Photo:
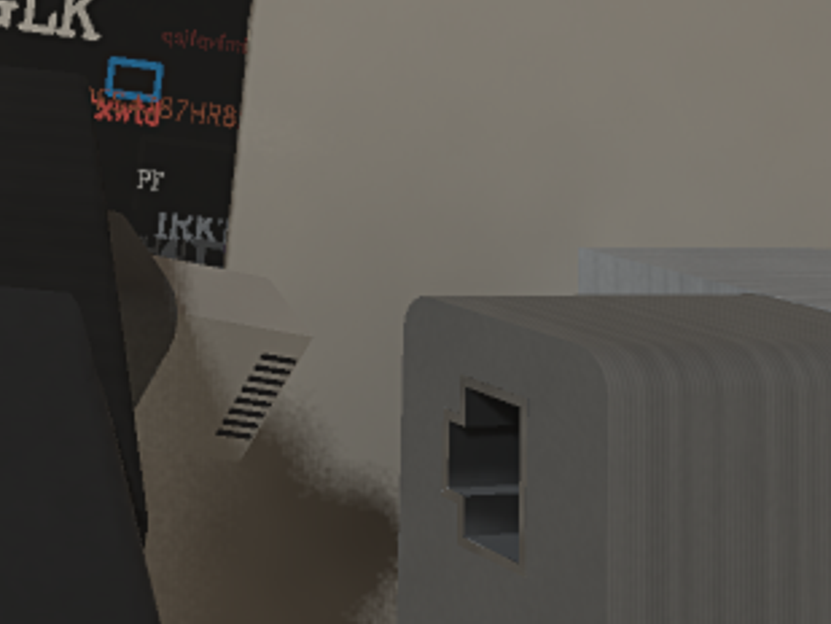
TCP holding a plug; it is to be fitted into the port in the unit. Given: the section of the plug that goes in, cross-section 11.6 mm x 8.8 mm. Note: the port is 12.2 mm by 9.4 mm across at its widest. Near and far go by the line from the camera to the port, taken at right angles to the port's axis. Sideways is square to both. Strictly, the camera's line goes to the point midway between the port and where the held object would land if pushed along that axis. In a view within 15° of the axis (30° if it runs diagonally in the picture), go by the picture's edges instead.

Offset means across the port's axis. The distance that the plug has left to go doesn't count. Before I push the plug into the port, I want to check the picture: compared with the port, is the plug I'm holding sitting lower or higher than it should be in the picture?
higher
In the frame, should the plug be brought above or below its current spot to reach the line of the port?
Below
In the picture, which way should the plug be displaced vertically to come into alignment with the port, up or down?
Down
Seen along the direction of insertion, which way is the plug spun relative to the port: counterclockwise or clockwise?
It's spun clockwise.
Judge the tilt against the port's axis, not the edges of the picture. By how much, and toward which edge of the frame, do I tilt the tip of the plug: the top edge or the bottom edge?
7° toward the top edge
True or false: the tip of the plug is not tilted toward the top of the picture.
True
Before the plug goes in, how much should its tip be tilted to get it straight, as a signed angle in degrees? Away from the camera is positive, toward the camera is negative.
-11°
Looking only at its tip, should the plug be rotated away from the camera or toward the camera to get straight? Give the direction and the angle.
Toward the camera, 11°
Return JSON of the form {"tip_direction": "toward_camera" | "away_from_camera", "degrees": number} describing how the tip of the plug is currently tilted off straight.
{"tip_direction": "away_from_camera", "degrees": 11}
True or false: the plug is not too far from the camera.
True
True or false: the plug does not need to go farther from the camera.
False
